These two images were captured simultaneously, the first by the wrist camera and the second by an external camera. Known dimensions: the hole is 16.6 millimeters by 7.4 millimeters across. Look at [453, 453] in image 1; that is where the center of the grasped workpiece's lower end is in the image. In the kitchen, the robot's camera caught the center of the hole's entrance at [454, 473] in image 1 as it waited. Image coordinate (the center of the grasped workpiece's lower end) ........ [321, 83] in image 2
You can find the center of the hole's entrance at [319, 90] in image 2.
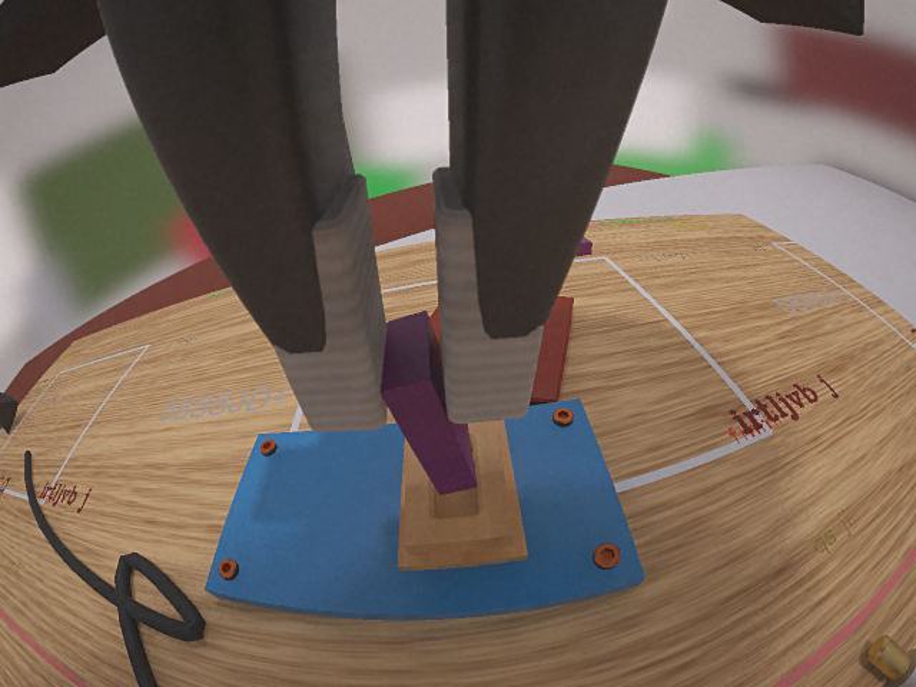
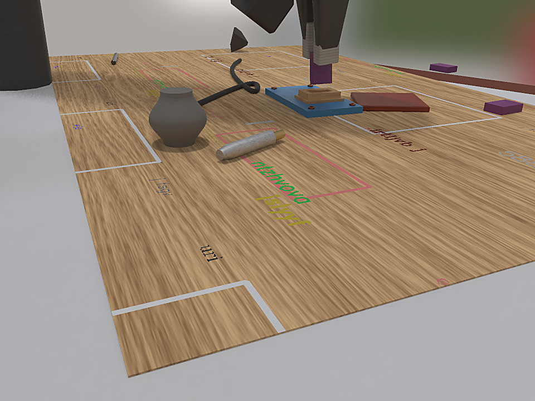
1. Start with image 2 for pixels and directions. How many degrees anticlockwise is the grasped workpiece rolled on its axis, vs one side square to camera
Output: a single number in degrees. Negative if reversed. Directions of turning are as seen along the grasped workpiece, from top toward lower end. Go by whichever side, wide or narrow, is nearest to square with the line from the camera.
30
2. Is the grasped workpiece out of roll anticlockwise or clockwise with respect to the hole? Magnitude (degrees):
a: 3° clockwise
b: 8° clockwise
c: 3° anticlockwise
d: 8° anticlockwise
c
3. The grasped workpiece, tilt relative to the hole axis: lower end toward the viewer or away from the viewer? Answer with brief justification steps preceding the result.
If it were straight, the grasped workpiece would be seen about 79° from end-on
It's seen about 86° from end-on
Its top leans 86 - 79 = 7° away from the viewer, so its lower end points toward the viewer
Answer: toward
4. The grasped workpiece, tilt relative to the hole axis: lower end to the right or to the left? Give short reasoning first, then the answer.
Lower end at [321, 83]
10 mm back along its center line: [320, 69]
If it were straight, that would be at [321, 69]
The difference has a component of 0.9 px to the left
At about 1.39 px/mm, that's 0.9 / 1.39 = 0.6 mm
Its top leans asin(0.6 / 10) = 3° that way, so its lower end points to the right
Answer: right
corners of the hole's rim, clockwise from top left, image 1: [432, 440], [471, 435], [479, 512], [433, 517]
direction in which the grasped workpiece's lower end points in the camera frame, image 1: [0.26, 0.78, 0.57]
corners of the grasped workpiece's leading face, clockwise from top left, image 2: [309, 84], [328, 82], [332, 83], [313, 84]
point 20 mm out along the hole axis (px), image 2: [321, 62]
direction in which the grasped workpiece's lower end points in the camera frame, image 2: [0.04, 0.95, 0.30]
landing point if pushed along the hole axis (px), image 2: [320, 90]
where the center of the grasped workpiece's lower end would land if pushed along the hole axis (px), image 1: [458, 470]
